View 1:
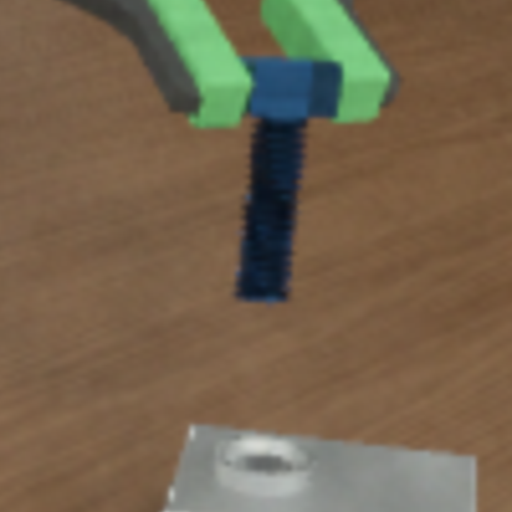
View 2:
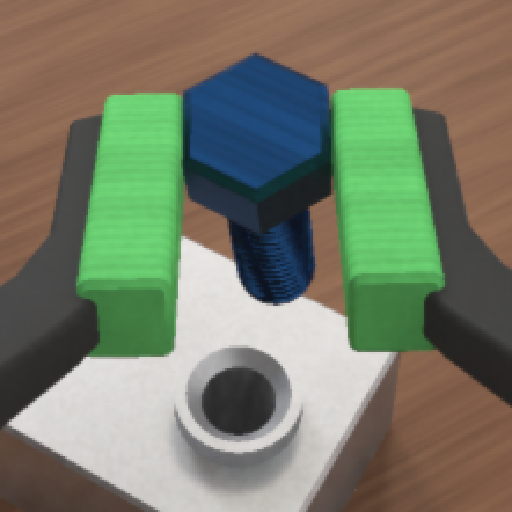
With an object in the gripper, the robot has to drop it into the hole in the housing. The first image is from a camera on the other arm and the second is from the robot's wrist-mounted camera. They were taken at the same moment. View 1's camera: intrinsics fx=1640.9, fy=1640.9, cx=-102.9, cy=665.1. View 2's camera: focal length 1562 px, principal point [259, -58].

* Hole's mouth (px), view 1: [264, 454]
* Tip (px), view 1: [260, 299]
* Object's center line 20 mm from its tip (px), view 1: [277, 146]
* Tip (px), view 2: [276, 269]
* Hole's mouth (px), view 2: [238, 392]
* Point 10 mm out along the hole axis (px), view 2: [238, 344]
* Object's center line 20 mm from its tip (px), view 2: [263, 179]
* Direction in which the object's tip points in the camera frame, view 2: [0.07, 0.57, 0.82]
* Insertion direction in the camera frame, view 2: [-0.01, 0.71, 0.70]
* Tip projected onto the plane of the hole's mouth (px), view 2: [272, 391]
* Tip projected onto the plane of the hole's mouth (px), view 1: [240, 457]
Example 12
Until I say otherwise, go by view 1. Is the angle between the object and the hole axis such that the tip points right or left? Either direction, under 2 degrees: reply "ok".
ok
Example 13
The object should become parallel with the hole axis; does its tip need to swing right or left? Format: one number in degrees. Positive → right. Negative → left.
-1
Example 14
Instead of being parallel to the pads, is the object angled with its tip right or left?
Left
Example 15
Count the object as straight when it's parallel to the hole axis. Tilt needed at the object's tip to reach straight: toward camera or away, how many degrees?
Away, 11°
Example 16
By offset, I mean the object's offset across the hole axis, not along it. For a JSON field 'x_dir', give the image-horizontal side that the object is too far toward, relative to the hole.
left
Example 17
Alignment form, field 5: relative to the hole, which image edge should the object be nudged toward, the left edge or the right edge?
Right edge
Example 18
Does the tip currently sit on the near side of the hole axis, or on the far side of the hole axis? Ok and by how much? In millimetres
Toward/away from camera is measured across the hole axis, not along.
1.8 mm to the near side
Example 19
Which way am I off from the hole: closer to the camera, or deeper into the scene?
Closer to the camera.
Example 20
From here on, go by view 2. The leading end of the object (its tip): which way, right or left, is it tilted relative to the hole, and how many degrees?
Right, 4°
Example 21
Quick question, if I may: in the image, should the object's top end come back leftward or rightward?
It should come back 4° rightward.
